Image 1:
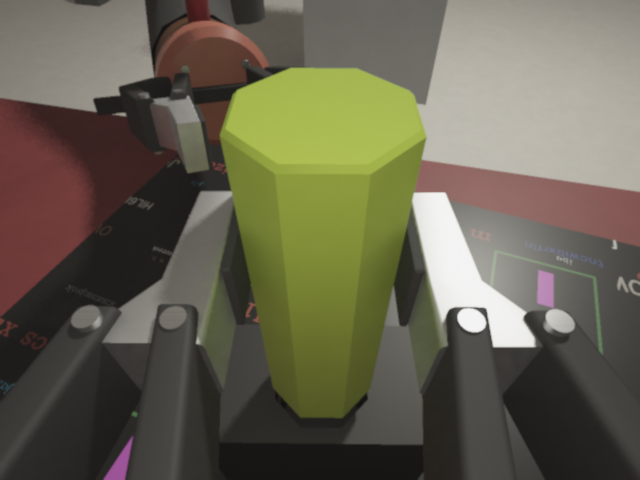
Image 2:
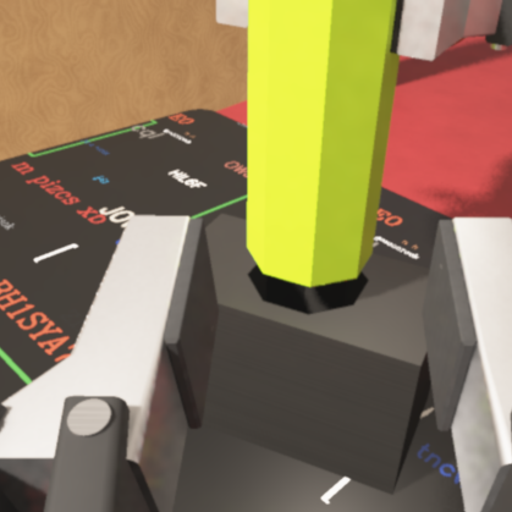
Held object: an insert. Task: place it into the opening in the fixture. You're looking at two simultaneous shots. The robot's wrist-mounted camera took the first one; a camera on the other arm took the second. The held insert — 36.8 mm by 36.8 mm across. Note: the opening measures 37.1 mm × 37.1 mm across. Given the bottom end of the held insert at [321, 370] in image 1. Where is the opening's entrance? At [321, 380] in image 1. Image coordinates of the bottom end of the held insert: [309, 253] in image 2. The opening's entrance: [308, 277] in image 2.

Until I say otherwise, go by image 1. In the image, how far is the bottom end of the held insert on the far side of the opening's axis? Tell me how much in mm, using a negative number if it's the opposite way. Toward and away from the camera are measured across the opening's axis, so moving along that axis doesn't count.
0
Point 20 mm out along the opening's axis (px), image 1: [321, 357]
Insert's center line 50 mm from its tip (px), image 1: [322, 297]
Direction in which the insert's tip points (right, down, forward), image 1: [0.00, 0.68, 0.73]
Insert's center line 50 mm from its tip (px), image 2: [321, 99]
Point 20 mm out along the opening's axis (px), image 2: [312, 224]
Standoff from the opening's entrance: 9 mm
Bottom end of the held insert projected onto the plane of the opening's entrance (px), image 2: [308, 277]
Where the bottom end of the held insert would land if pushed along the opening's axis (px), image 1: [321, 380]
